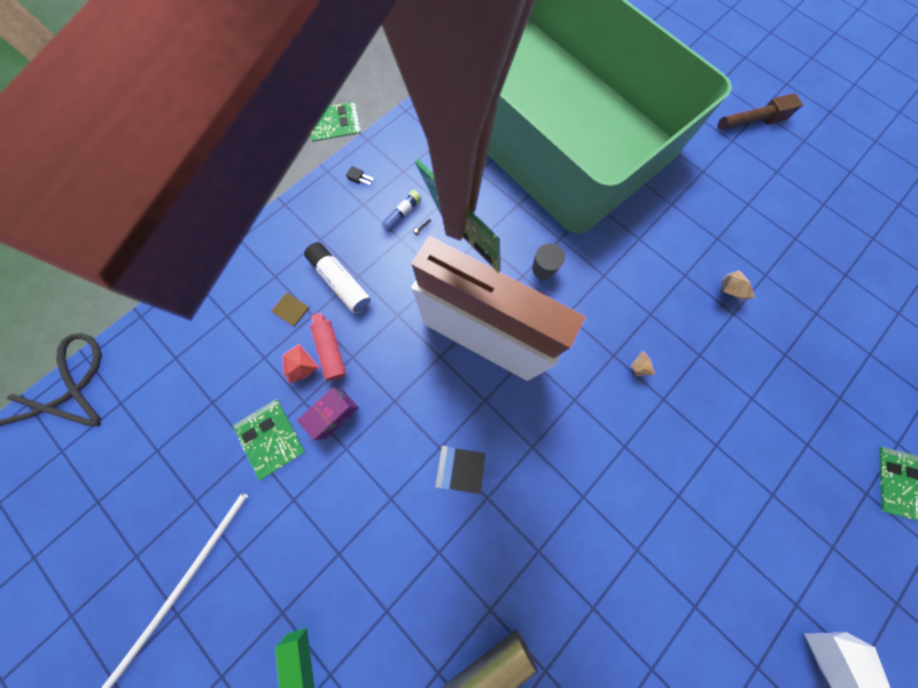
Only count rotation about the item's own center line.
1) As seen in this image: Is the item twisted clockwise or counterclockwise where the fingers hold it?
Clockwise

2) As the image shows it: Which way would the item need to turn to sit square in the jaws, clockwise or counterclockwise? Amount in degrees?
Counterclockwise, 24 degrees

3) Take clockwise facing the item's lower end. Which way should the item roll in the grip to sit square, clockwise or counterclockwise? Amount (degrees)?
Clockwise, 24 degrees
